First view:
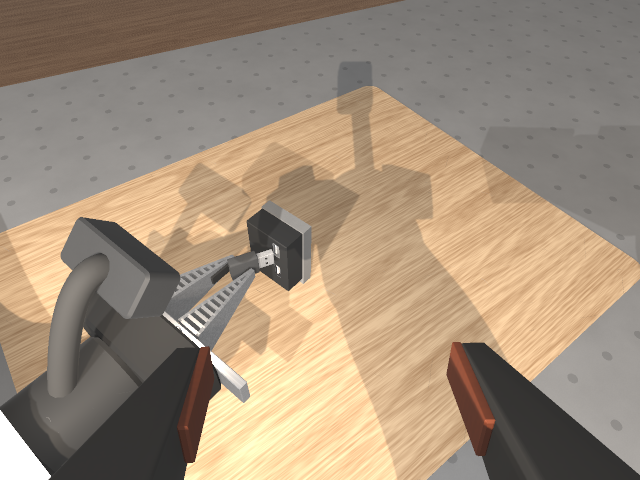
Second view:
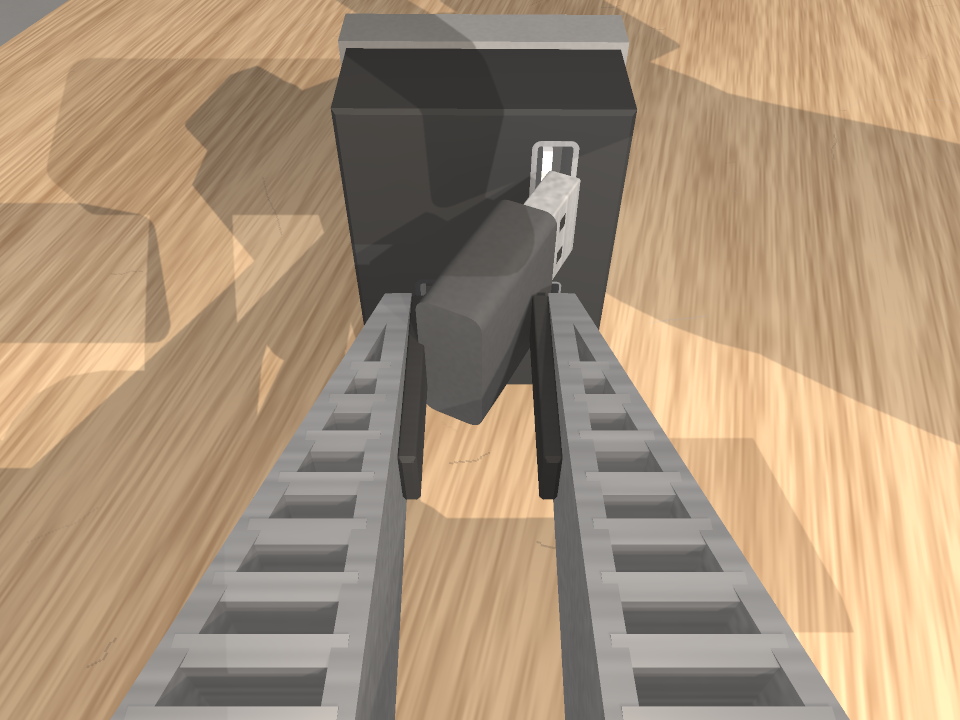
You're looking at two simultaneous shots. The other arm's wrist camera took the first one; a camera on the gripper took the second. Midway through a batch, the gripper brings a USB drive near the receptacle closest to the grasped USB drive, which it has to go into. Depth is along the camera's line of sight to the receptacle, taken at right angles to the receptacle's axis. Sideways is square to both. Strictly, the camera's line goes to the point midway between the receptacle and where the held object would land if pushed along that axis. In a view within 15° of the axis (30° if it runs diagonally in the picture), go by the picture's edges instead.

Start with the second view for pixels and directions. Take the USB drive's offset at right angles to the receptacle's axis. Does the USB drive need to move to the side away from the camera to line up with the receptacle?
No
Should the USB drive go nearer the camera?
Yes
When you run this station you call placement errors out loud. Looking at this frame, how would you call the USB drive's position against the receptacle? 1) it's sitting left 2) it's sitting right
2
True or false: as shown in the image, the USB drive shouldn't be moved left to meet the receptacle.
False
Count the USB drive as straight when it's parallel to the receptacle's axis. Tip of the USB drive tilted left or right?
Right
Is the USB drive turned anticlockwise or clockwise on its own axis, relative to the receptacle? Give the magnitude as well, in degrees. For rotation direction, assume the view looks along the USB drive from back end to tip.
0°
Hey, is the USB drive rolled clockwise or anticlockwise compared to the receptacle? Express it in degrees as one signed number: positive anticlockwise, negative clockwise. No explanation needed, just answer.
0
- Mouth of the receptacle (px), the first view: (276, 250)
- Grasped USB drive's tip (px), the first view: (273, 256)
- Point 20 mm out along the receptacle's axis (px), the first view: (257, 267)
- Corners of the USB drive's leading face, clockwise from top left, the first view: (271, 248), (273, 253), (274, 263), (272, 259)
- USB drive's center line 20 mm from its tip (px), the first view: (246, 264)
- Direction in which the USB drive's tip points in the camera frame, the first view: [0.91, -0.30, 0.28]
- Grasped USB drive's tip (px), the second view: (561, 210)
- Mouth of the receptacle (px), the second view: (552, 184)
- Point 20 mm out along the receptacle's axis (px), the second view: (563, 280)
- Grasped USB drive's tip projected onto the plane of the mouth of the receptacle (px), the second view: (559, 191)
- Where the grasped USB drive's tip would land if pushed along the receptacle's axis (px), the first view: (277, 252)
